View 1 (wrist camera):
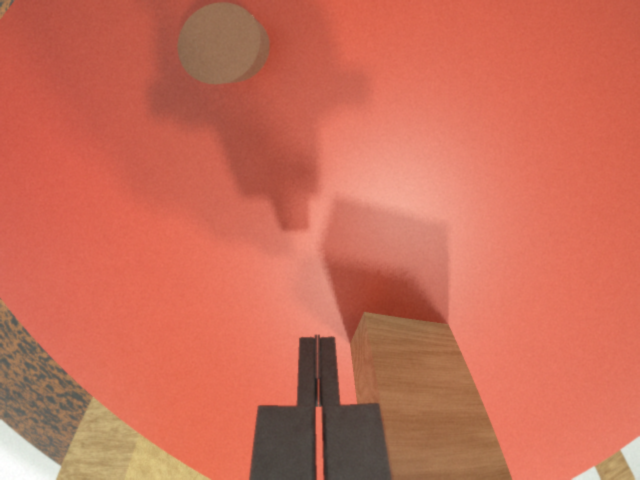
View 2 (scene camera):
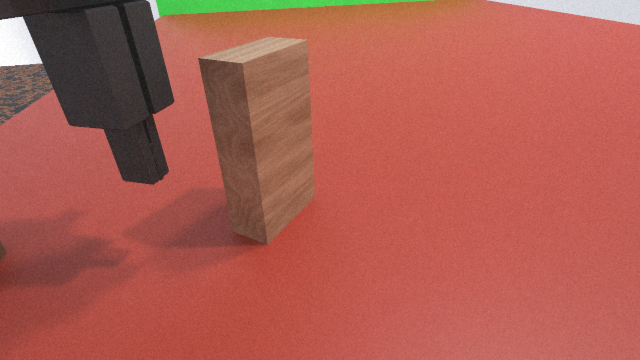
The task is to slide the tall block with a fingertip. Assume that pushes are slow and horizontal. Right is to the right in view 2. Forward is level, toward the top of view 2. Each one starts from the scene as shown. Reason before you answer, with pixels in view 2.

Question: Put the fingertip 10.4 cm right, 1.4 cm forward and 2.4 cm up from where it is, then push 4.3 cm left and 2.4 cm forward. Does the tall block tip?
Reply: Center of mass: (268, 141)
Path: (342, 118) to (266, 105)
The push is 7.9 cm up, and the edge of the base is 1.4 cm past the center of mass.
Tipping takes table friction over about 0.2, and most tables have more.
Answer: Yes.

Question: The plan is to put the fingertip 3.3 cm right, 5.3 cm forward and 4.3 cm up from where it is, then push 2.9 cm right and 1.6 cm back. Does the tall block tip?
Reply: Center of mass: (268, 141)
Path: (218, 67) to (263, 73)
The push is 9.8 cm up, and the edge of the base is 1.4 cm past the center of mass.
Tipping takes table friction over about 0.1, and most tables have more.
Answer: Yes
